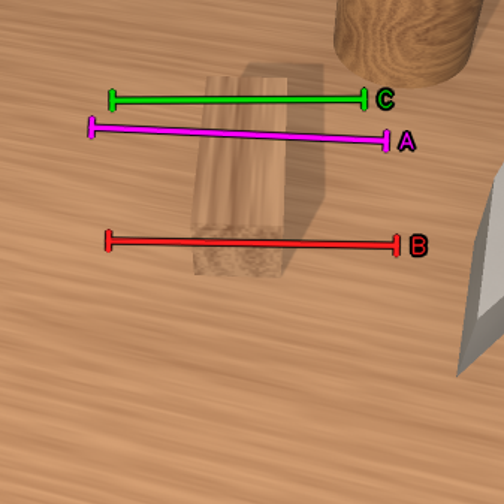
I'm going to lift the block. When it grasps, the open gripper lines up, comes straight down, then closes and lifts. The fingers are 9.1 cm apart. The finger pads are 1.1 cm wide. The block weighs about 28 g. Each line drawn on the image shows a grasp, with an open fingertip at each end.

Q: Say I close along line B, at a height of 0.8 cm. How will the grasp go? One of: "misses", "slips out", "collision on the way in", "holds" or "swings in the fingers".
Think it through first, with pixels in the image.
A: Open fingertips: (108, 240) and (396, 245)
Way in: clear.
The fingers overlap it by 1.7 cm from their tips.
Width at the pads: 2.7 cm
Once gripped, the pads press on it head-on.
Weight: about 28 g
Center of mass: (242, 173), 2.6 cm horizontally from the middle of where it's gripped
The pads can hold that.
Answer: holds
